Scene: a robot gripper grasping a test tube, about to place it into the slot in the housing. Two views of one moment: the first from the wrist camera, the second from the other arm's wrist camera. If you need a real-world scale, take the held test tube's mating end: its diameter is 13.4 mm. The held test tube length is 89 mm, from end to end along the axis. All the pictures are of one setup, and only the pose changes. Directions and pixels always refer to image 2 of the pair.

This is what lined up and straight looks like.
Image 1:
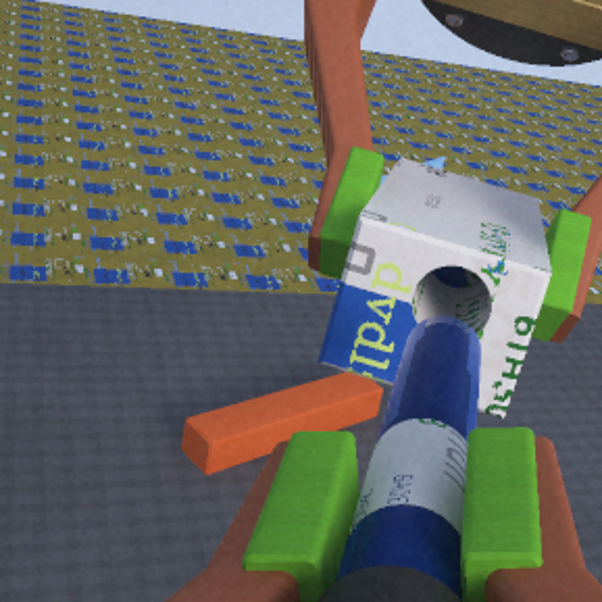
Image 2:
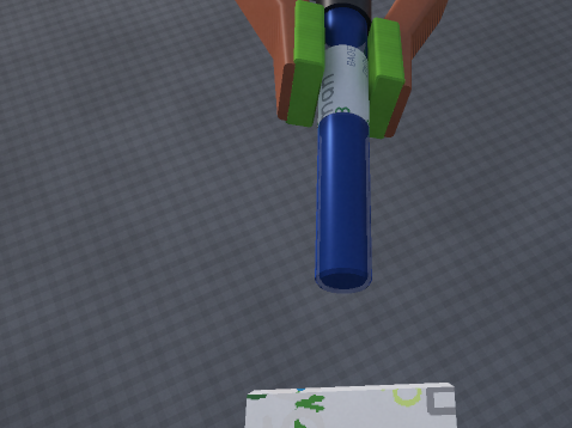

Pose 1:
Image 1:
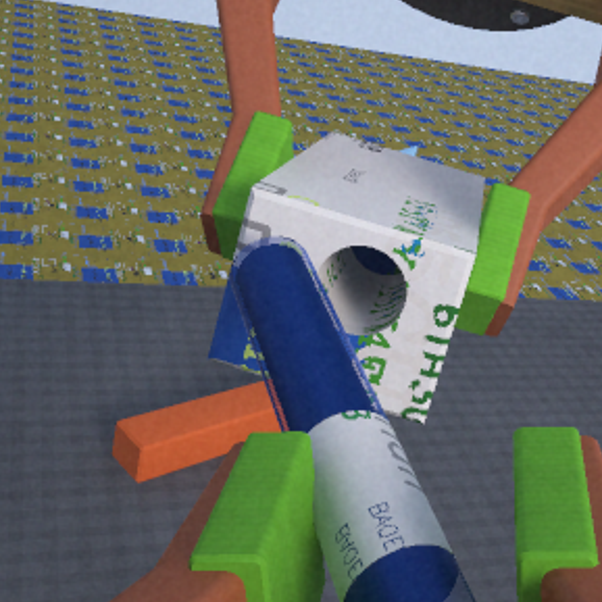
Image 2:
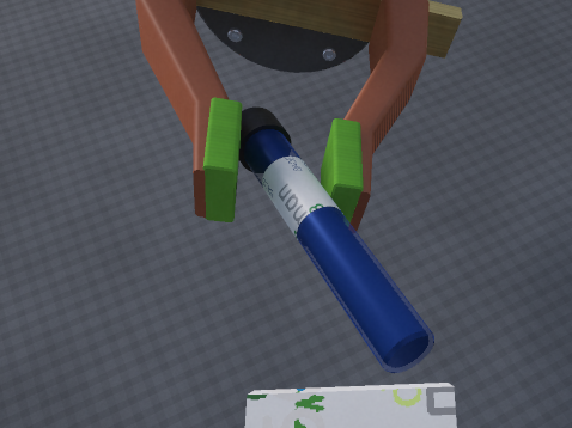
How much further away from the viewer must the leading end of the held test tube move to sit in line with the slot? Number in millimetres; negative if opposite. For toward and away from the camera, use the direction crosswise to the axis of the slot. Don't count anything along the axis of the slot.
+3.0
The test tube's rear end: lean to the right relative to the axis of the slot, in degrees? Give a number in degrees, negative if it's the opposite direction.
-29
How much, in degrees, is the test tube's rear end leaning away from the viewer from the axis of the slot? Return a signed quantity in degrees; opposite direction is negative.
+15

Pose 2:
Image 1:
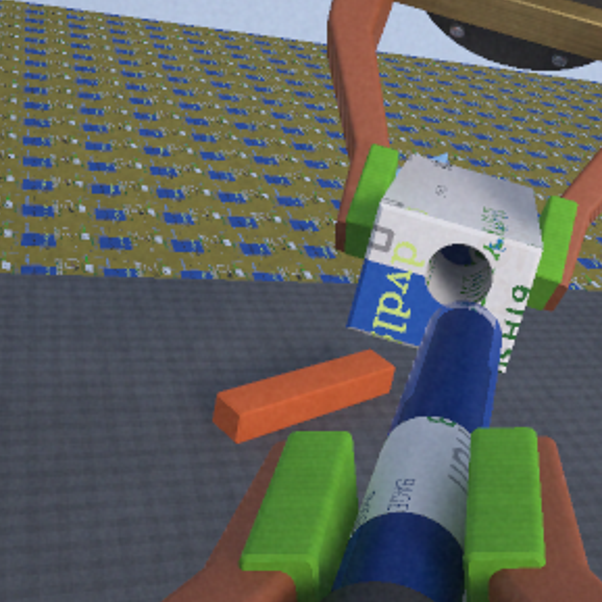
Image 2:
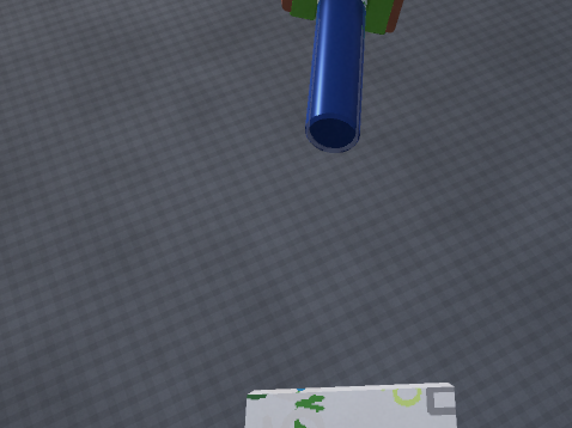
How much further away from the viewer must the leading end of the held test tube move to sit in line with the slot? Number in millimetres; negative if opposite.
+7.6
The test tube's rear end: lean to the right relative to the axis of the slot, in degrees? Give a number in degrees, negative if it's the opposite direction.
+3
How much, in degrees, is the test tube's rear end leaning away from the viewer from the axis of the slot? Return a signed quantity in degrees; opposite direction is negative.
+3

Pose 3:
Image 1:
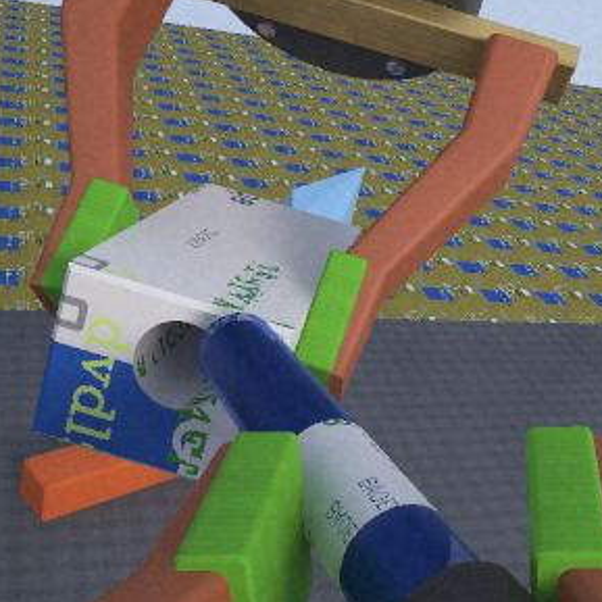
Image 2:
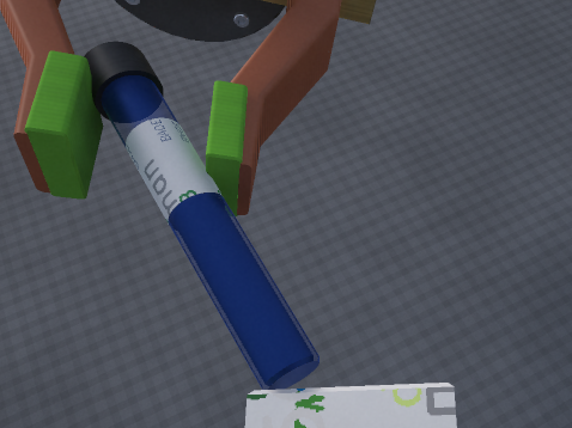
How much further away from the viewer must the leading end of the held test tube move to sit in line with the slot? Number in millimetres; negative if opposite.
+5.7
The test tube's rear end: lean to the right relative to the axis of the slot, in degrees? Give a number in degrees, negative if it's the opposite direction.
-31
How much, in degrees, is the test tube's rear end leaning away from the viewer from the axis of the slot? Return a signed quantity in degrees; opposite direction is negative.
0

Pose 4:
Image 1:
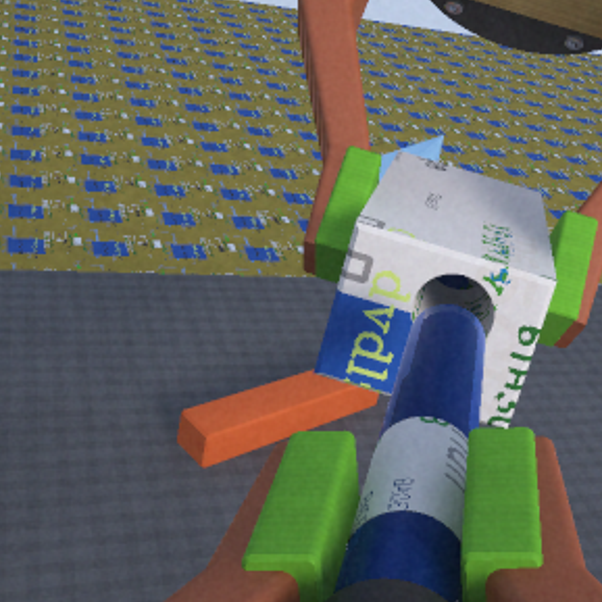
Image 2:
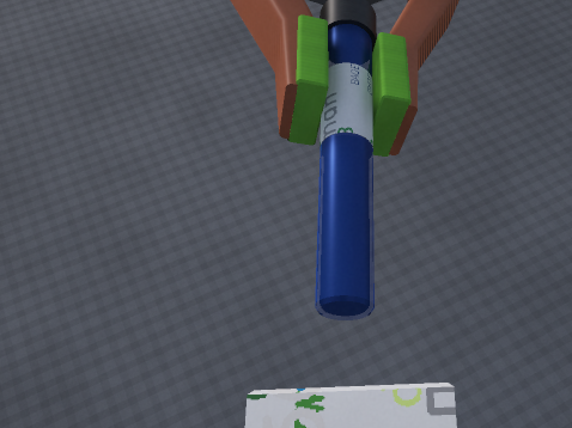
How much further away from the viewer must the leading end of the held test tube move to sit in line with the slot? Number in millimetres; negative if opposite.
+2.4
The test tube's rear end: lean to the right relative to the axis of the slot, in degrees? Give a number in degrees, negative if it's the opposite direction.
+1
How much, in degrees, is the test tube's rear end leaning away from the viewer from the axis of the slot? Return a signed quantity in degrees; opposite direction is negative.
+1
